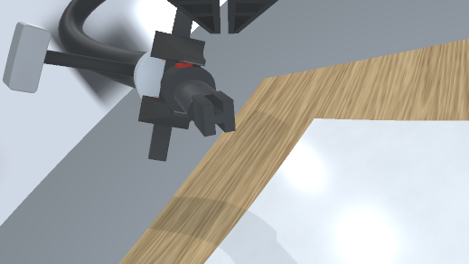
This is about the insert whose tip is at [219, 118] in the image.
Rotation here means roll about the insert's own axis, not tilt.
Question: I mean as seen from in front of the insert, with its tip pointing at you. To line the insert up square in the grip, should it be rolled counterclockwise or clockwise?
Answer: clockwise

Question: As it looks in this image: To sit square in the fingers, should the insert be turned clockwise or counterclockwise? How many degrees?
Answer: 19° clockwise

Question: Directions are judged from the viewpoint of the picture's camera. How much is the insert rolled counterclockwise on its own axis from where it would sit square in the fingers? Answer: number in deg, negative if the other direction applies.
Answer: 19

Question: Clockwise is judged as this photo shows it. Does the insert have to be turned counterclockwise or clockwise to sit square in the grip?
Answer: clockwise
